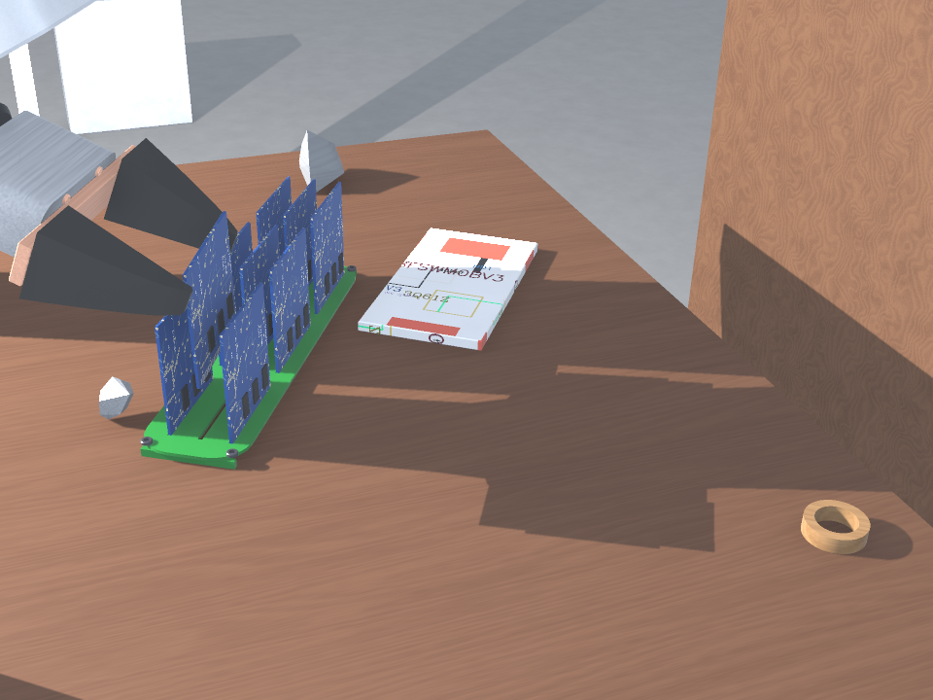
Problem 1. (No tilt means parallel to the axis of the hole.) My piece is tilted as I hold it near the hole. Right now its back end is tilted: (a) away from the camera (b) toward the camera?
b

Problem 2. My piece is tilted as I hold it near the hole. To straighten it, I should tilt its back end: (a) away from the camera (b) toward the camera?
a

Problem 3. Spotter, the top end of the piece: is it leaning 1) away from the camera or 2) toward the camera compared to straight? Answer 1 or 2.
2

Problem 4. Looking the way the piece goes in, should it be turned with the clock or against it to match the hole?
With it

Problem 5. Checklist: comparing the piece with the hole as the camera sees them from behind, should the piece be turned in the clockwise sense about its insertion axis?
Yes

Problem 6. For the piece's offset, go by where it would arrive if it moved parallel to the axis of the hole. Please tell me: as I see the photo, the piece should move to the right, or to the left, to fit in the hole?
To the left

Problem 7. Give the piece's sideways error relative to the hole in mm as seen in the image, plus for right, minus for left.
+0.9 mm

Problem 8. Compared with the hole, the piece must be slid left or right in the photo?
Left
